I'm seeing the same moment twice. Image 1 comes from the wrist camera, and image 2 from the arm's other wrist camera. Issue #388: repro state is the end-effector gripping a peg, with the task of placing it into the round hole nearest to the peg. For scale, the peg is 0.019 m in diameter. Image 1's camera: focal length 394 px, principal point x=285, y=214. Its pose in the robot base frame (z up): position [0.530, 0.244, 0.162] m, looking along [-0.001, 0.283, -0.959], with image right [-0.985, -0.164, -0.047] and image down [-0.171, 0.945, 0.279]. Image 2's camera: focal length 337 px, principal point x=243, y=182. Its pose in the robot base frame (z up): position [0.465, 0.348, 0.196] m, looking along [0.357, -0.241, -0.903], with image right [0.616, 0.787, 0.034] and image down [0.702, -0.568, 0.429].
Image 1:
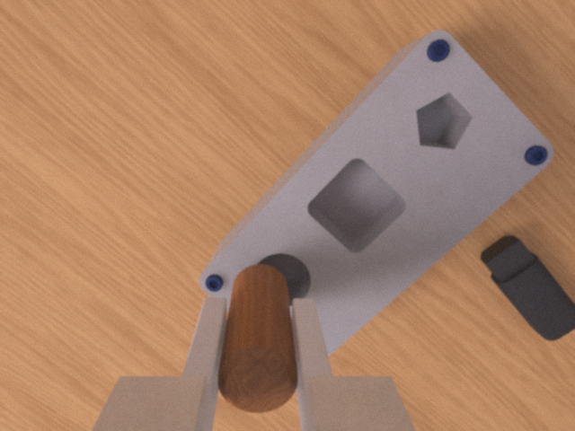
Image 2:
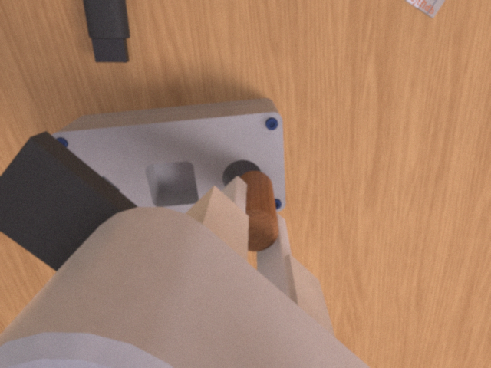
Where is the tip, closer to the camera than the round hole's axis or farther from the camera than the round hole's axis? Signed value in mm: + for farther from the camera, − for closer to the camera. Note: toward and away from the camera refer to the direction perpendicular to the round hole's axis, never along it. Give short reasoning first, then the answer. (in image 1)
Image 1: tip at x=260, y=286, round hole at x=281, y=280
Image 2: tip at x=254, y=186, round hole at x=242, y=178
Let g be the gap along the axis, d the offset away from image 1's camera, and s the offset to the right in image 1
s ≈ -6.9 mm
In image 1 it looks 2.9 mm out along the axis: 0.44 g + 0.9 d + 0.05 s = 2.9
In image 2 it looks 4.7 mm out along the axis: 0.42 g - 0.5 d - 0.76 s = 4.7
Solving: g = 1.9 mm, d = 2.7 mm
=> 2.7

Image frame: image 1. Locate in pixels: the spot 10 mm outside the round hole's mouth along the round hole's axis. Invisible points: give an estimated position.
x=279, y=294

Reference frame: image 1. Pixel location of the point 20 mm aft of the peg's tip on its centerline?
x=259, y=317

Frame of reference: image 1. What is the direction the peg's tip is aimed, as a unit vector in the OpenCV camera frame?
[-0.05, -0.29, 0.96]

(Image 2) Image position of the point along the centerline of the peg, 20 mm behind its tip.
x=254, y=202

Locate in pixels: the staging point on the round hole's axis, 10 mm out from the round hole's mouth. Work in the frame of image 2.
x=243, y=186

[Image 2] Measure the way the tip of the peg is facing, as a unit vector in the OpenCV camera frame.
[0.03, -0.36, 0.93]

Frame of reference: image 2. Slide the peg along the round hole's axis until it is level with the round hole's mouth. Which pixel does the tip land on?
x=254, y=184

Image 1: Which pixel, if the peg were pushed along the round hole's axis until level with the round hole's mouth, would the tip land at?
x=260, y=284

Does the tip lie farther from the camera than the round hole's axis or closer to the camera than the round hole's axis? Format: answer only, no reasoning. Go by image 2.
Farther

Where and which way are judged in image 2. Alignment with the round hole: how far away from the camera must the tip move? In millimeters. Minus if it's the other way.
-4.5
